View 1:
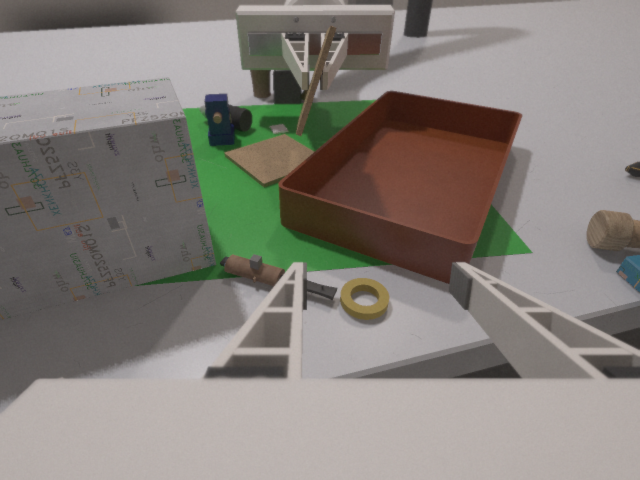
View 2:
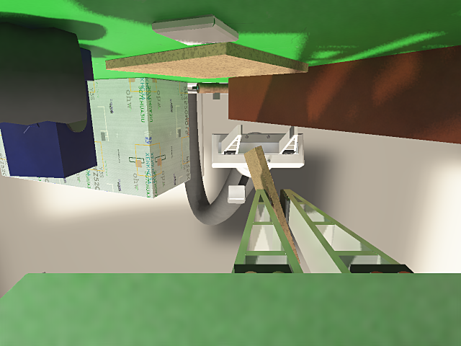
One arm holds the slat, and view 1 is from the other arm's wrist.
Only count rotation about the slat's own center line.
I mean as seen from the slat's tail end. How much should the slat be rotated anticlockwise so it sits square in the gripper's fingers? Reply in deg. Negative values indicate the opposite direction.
-18.7
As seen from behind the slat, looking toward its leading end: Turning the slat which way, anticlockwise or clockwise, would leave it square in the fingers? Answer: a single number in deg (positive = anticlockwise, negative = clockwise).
-18.7
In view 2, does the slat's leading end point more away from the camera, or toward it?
Away
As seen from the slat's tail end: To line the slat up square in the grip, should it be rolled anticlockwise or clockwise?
Clockwise
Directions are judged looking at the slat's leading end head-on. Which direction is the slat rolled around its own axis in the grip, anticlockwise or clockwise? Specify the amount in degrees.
18.7° clockwise
